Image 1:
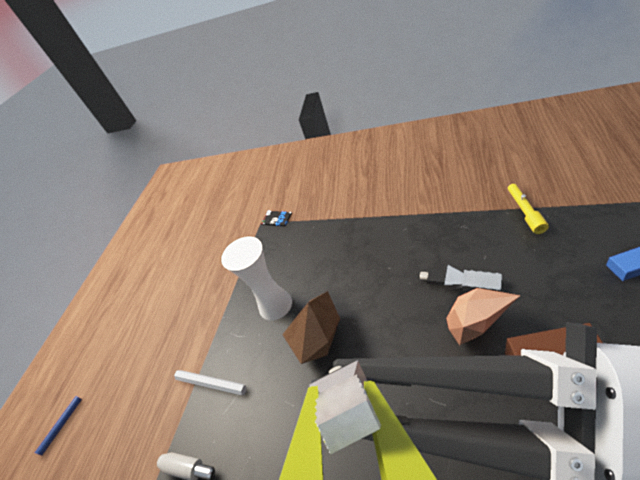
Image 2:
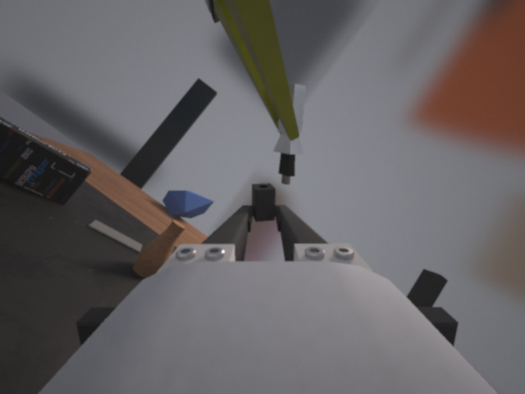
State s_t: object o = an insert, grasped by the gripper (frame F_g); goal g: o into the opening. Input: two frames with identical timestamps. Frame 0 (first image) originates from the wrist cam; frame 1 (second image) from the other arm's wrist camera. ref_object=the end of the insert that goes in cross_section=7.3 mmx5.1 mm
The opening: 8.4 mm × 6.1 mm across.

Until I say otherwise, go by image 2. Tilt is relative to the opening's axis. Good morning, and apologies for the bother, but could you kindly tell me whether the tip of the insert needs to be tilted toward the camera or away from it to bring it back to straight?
Away
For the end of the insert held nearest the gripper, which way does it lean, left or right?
right
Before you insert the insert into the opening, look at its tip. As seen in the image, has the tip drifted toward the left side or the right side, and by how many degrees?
The left side, 2 degrees
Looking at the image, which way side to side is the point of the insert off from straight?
Left
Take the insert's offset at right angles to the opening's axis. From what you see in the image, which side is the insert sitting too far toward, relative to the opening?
The right
